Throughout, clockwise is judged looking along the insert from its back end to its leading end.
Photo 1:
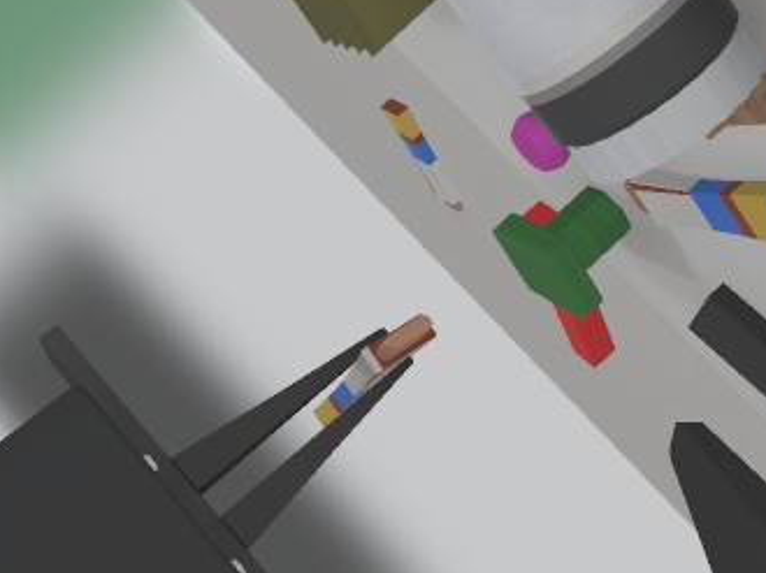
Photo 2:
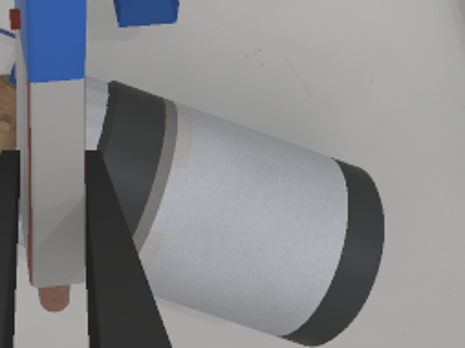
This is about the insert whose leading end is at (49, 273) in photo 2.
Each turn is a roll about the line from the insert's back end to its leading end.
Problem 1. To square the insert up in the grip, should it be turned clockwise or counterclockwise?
Clockwise

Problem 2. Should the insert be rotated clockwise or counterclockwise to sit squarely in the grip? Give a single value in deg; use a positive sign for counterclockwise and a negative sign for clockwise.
-8
